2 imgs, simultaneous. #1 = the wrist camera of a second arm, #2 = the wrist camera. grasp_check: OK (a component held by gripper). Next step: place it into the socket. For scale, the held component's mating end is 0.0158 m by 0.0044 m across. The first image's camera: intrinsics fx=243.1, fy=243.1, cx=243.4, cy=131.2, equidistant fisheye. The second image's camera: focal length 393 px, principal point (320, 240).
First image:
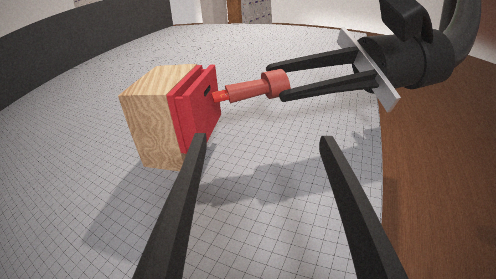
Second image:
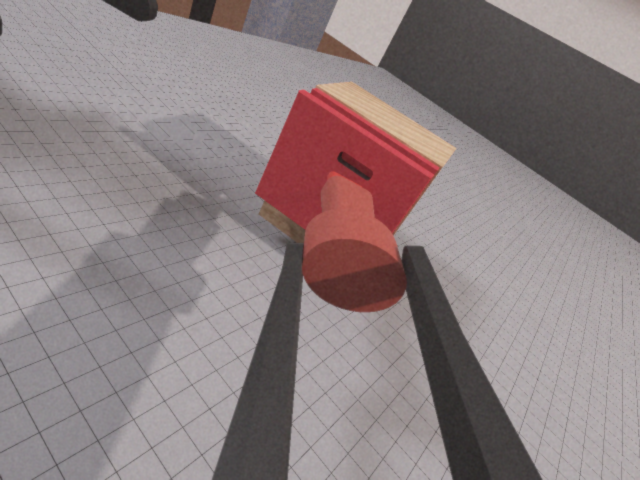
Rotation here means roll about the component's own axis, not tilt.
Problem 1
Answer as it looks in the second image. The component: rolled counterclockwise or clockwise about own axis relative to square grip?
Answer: Clockwise
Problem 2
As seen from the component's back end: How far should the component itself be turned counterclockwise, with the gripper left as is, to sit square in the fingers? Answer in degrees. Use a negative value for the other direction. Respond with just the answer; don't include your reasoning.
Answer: 28.4
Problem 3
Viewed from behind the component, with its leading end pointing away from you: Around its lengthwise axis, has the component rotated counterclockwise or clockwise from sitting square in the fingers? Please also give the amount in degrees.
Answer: Clockwise, 28.4°
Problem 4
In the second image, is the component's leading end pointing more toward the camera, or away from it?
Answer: Away
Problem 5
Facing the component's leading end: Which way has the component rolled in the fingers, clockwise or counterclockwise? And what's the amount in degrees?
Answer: Counterclockwise, 28.4°
